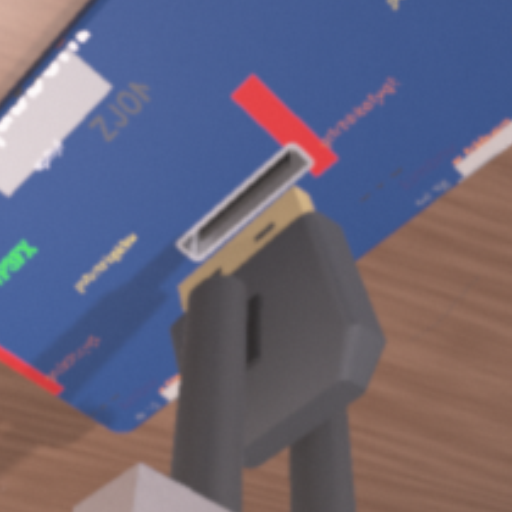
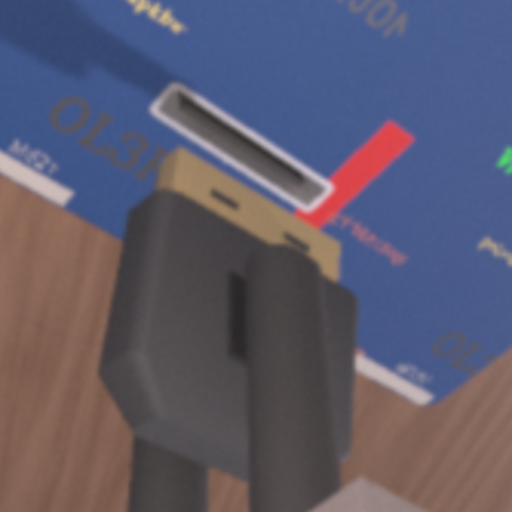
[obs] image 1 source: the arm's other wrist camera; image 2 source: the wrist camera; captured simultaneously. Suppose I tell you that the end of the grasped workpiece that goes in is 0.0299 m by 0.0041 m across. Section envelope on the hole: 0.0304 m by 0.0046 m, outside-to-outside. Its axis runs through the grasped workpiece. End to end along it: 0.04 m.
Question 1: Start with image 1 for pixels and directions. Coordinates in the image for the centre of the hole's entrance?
(242, 205)
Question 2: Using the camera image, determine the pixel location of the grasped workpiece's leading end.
(240, 241)
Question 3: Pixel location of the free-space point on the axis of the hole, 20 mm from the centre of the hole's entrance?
(240, 265)
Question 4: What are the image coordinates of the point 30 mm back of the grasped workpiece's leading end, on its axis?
(280, 374)
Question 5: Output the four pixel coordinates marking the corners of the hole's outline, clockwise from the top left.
(180, 244), (292, 146), (309, 162), (197, 258)
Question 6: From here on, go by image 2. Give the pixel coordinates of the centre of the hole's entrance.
(245, 150)
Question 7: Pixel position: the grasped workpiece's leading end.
(254, 202)
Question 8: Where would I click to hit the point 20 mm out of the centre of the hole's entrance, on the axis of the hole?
(260, 235)
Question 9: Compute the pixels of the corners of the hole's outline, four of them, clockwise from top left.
(175, 87), (328, 188), (308, 207), (155, 109)
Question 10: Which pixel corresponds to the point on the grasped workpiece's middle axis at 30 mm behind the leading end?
(233, 388)
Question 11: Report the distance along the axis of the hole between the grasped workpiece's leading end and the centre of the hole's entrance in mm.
13 mm
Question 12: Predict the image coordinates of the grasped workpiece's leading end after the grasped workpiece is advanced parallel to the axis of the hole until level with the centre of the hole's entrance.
(245, 149)
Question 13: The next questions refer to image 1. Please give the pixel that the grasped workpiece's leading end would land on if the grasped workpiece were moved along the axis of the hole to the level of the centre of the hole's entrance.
(242, 204)
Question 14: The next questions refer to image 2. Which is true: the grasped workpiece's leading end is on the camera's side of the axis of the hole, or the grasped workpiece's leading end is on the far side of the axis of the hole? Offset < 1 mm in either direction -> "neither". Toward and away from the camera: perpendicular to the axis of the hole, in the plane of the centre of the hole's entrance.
neither
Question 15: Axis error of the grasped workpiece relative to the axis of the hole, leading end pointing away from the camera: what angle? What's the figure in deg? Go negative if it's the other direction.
-12.5
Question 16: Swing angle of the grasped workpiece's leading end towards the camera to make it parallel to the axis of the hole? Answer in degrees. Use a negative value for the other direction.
-12.5
